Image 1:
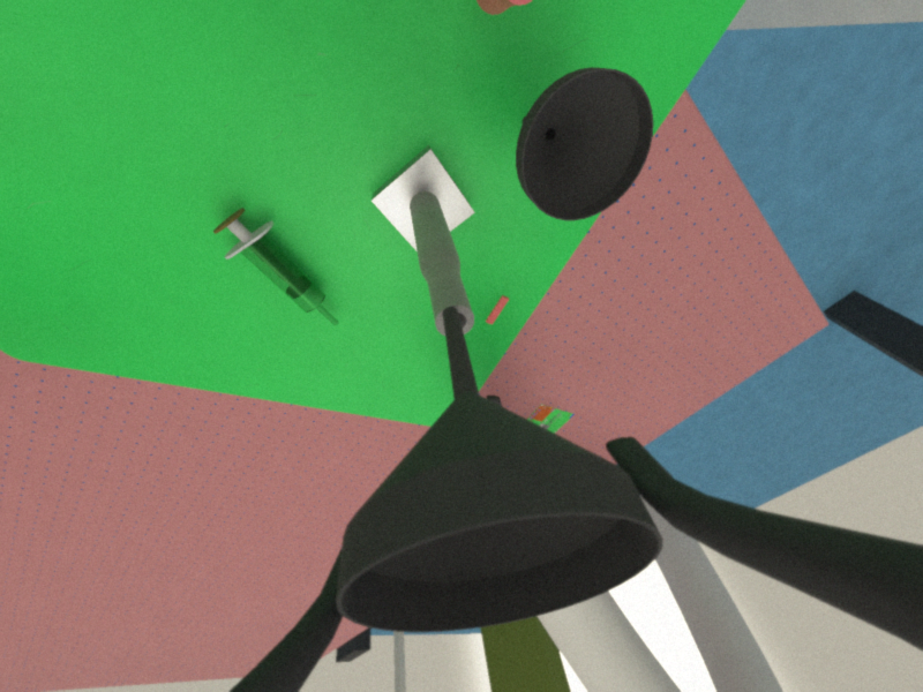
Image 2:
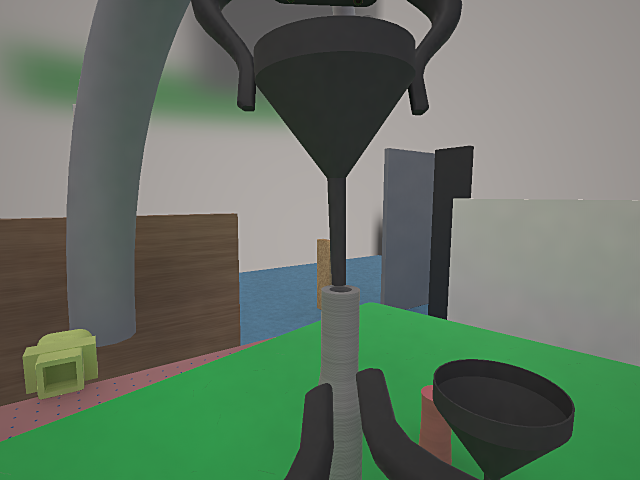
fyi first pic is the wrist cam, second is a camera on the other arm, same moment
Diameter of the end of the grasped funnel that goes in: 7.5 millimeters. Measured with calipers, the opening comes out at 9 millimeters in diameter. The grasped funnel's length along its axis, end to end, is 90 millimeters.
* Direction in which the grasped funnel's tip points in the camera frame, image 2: [0.03, 0.99, 0.13]
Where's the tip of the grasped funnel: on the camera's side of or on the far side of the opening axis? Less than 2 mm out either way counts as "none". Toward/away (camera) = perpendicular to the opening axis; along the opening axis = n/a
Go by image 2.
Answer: Far side
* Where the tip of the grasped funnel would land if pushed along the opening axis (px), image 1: (450, 312)
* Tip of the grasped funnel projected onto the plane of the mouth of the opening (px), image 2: (338, 286)
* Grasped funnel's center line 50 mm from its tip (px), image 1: (471, 419)
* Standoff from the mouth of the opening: 0.7 mm
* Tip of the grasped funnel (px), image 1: (450, 313)
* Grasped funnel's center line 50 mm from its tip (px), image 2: (336, 160)
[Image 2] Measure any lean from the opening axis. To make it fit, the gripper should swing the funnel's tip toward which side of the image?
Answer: Left
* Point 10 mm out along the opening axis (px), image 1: (459, 337)
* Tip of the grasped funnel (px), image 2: (338, 284)
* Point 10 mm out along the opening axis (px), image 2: (340, 264)
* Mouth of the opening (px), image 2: (340, 289)
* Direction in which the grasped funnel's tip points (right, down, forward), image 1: [-0.14, -0.65, 0.75]
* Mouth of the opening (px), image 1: (455, 321)
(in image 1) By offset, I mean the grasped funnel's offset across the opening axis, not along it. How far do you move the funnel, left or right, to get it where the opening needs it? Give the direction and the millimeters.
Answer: 0.9 mm right
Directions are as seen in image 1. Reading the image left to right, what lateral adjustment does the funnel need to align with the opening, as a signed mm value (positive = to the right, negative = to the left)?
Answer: +0.9 mm
